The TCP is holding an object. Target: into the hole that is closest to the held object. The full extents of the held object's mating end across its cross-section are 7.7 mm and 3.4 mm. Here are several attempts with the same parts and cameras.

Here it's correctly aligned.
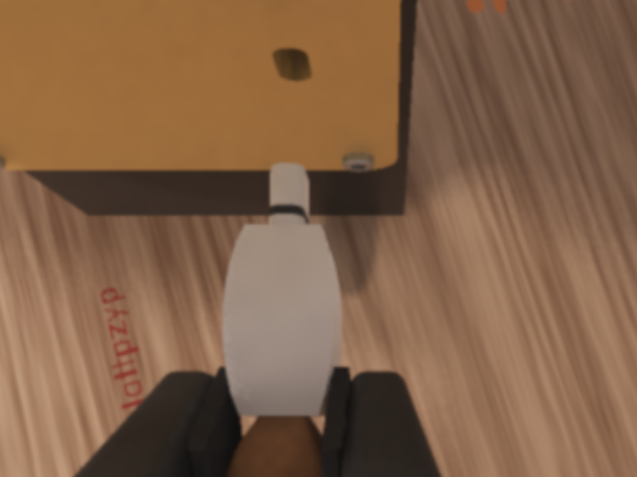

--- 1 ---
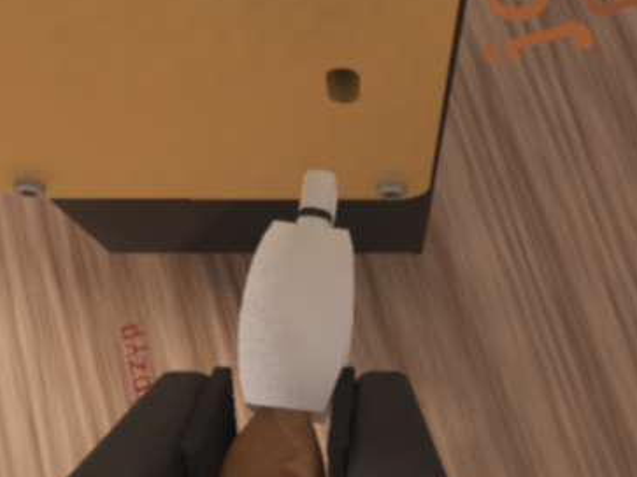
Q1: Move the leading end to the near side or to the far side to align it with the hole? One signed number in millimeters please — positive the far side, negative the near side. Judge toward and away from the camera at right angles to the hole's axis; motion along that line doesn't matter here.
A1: 0
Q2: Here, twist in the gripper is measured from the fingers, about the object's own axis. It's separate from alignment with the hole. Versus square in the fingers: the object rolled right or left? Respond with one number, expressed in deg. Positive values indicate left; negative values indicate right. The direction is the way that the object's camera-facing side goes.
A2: -3
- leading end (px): (321, 184)
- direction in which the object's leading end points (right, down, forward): [0.11, -0.95, 0.28]

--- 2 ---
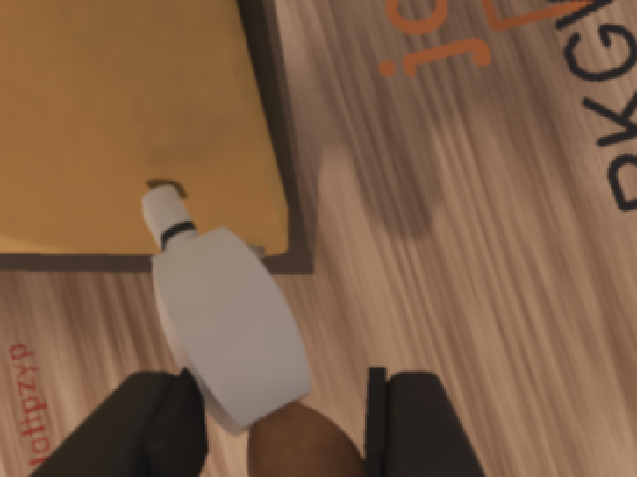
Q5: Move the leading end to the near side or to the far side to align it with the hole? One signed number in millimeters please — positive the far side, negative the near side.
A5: 7
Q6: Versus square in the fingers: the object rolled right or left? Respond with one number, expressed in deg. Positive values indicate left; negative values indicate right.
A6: -17
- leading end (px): (158, 201)
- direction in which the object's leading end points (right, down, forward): [-0.49, -0.87, 0.12]

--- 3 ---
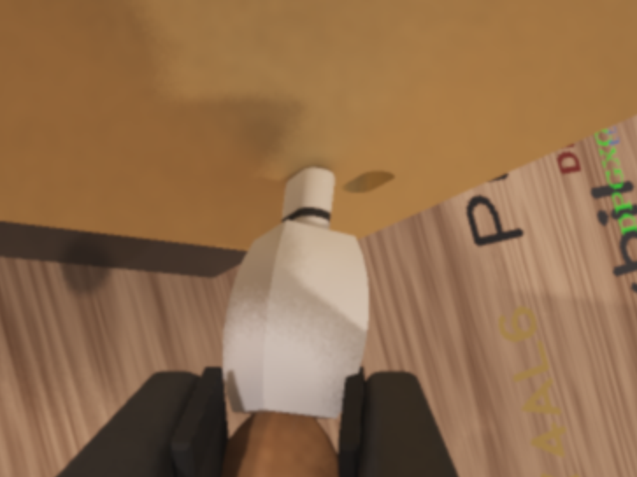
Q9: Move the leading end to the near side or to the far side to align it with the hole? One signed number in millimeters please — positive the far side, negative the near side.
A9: 2
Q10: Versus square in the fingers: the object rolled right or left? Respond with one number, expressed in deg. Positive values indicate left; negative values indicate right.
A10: -29
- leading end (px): (310, 179)
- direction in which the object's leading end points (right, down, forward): [0.09, -0.97, 0.22]

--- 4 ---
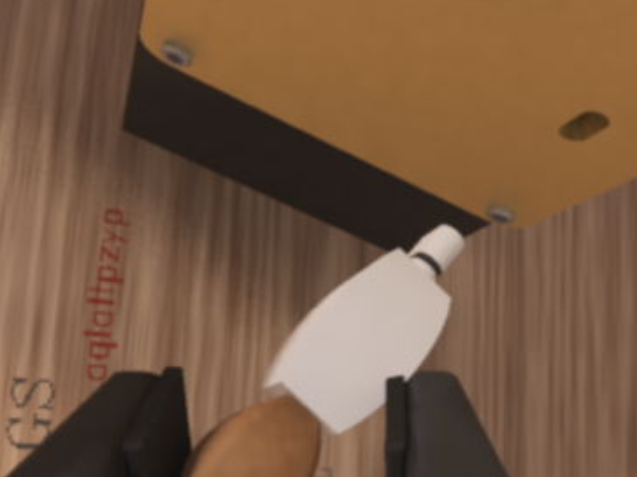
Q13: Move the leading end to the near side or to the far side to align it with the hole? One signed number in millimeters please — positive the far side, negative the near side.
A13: 3
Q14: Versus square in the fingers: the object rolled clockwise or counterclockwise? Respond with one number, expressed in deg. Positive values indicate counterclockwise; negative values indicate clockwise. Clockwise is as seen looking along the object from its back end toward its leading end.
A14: -26
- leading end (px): (443, 241)
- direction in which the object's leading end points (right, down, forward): [0.61, -0.70, 0.38]

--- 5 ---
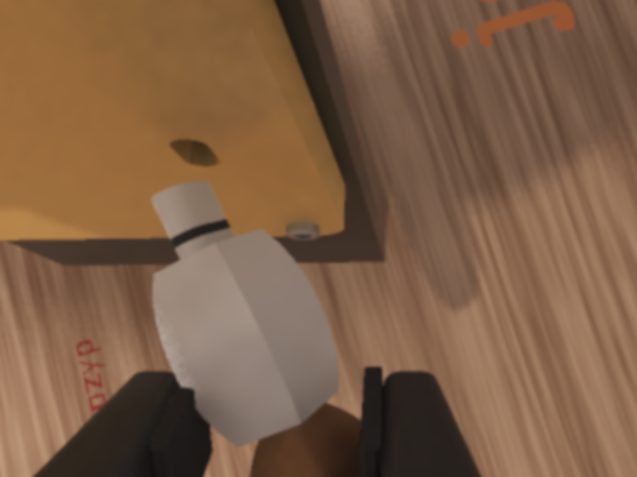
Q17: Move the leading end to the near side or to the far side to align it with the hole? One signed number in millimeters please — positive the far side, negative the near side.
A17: 1
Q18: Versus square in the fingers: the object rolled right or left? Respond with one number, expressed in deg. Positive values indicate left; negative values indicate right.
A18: 20
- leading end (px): (180, 189)
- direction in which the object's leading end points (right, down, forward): [-0.42, -0.90, -0.07]

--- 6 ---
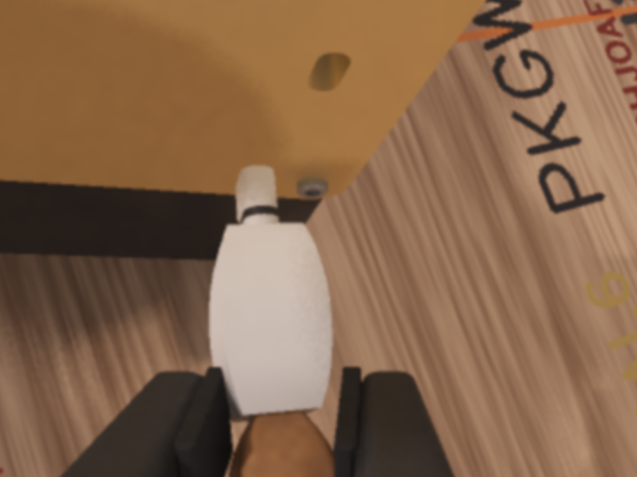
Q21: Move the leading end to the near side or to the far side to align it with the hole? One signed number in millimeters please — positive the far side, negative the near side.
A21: -1
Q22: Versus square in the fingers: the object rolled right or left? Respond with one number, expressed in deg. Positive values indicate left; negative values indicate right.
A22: -17
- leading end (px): (254, 178)
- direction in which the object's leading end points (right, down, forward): [-0.12, -0.97, 0.20]

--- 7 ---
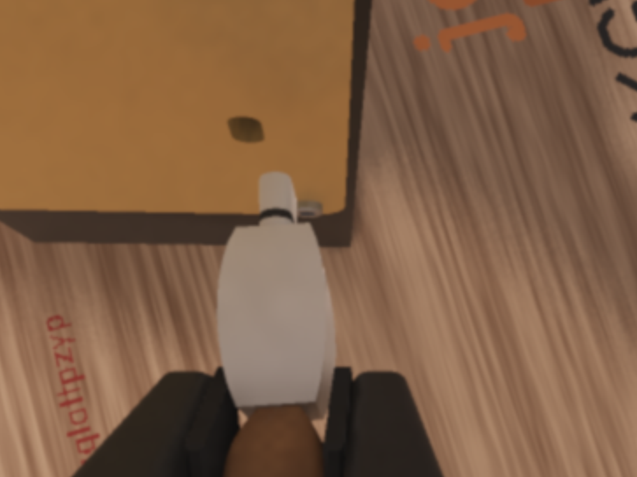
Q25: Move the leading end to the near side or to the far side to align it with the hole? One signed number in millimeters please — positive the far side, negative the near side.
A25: 1
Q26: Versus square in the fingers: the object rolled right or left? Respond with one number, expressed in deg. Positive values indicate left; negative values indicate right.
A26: 0
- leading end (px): (278, 187)
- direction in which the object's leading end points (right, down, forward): [-0.06, -0.94, 0.33]
